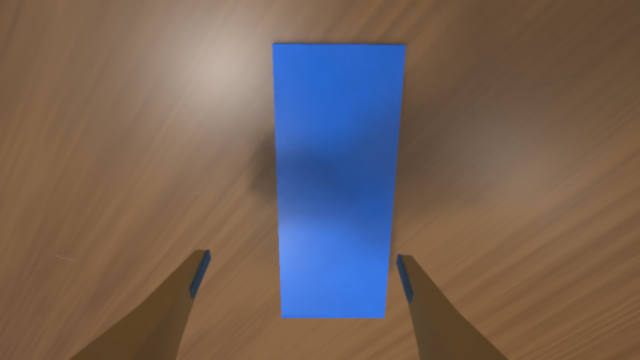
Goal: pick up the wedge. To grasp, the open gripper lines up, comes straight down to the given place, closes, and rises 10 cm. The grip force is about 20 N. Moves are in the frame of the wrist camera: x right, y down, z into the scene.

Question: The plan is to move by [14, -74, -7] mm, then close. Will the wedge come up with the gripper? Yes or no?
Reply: No
